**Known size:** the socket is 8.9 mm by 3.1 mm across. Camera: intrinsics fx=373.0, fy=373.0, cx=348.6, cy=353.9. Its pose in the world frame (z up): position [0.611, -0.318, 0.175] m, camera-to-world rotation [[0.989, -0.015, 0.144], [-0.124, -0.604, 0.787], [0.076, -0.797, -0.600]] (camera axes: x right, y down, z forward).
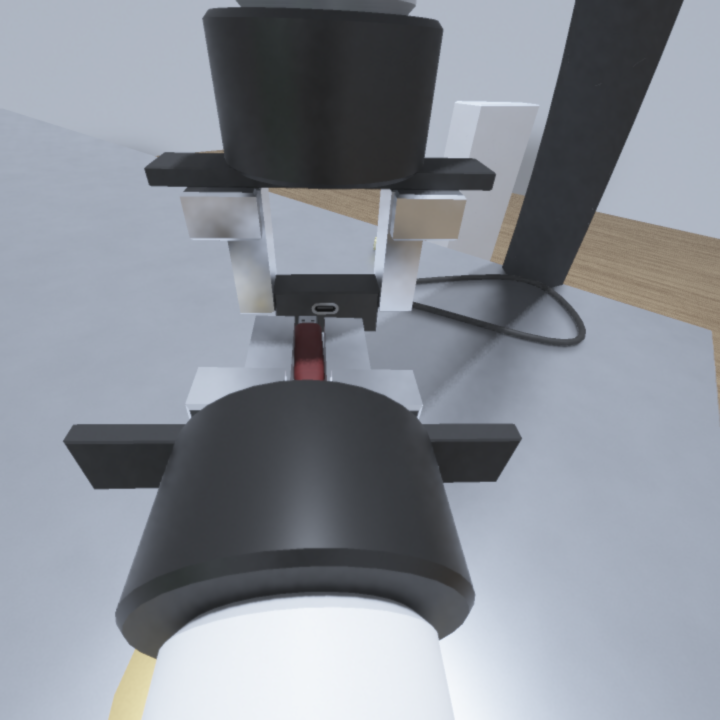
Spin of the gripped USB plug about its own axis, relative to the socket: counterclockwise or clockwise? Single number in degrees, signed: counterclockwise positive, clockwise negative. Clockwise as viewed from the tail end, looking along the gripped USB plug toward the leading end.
-3
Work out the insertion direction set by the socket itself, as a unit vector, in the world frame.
[0.04, 1.00, 0.04]
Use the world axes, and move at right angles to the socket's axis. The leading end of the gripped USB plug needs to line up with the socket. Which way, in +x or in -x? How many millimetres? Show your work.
Move right ≈ 7.2 mm, along [1.00, -0.04, 0.04]
Move away from the camera ≈ 0.6 mm, along [0.04, 0.04, -1.00]
x: 7.2 × 1.0 + 0.6 × 0.04 = 7.2 mm
=> +x, 7.2 mm
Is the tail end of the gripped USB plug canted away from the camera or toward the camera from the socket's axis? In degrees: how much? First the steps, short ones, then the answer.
If it were straight, the gripped USB plug would be seen about 34° from end-on
It's seen about 37° from end-on
Its tail end leans 37 - 34 = 3° away from the camera, so its leading end points toward the camera
=> away, 3°
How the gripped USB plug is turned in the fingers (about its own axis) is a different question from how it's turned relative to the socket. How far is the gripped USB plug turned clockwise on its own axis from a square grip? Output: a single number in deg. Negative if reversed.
0
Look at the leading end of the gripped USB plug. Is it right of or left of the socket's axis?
left
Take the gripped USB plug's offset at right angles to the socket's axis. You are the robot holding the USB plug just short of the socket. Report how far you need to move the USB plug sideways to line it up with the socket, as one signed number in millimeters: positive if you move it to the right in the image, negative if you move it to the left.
+7.2 mm
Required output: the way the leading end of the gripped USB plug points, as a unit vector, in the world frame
[0.02, 1.00, 0.09]
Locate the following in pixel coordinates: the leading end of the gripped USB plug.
[307, 318]
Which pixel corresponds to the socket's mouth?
[325, 308]
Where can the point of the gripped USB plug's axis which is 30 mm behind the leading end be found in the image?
[309, 370]
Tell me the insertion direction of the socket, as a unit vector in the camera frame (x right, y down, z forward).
[-0.08, -0.64, 0.77]
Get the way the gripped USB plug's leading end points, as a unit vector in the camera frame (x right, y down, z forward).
[-0.10, -0.67, 0.73]
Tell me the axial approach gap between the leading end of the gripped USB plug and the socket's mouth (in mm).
7.8 mm
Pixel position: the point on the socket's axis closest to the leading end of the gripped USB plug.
[325, 319]
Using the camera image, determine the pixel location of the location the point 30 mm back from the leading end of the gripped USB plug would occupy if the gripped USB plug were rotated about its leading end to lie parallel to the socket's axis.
[307, 367]
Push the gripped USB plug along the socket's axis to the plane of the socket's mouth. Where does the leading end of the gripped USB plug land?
[307, 307]
